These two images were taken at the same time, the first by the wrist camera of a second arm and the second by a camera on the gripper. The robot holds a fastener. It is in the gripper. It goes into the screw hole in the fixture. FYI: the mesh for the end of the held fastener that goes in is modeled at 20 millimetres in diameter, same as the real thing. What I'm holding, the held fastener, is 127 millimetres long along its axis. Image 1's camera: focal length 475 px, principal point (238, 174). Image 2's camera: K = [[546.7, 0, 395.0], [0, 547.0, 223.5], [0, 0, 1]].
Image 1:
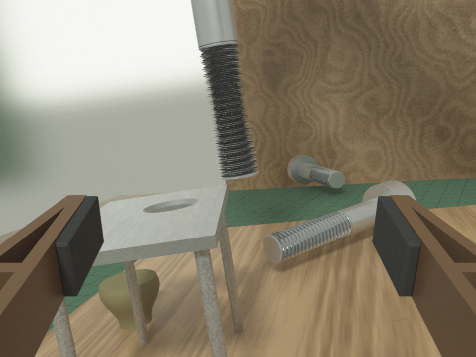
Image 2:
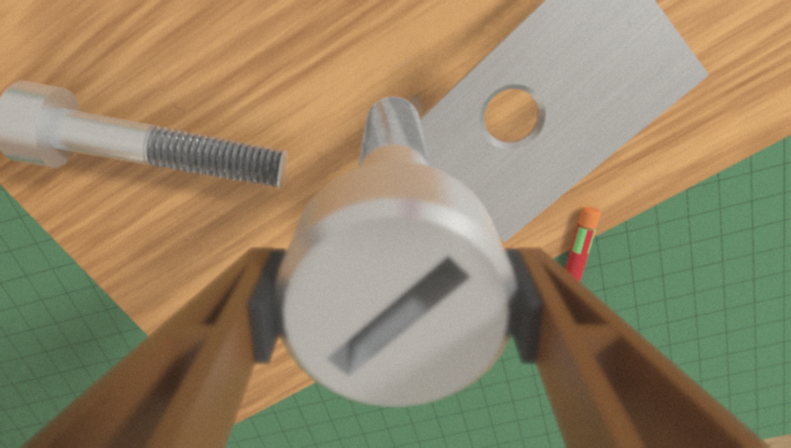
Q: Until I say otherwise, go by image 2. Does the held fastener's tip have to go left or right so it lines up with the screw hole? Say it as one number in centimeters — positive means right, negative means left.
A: 4.40
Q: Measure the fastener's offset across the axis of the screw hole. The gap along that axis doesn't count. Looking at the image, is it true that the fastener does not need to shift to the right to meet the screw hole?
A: No
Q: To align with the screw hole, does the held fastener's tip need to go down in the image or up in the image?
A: Up
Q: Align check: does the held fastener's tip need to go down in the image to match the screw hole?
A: No
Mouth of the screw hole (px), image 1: (170, 205)
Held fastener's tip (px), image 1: (239, 176)
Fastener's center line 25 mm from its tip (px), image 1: (231, 126)
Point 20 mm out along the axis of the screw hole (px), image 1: (162, 159)
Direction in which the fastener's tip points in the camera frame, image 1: [0.16, 0.98, 0.14]
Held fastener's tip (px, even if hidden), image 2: (393, 122)
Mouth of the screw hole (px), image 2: (512, 117)
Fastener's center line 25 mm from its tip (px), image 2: (393, 141)
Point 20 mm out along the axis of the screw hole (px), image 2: (524, 131)
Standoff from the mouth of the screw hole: 0.35 cm
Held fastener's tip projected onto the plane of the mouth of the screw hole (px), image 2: (393, 120)
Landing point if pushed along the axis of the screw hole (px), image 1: (240, 183)
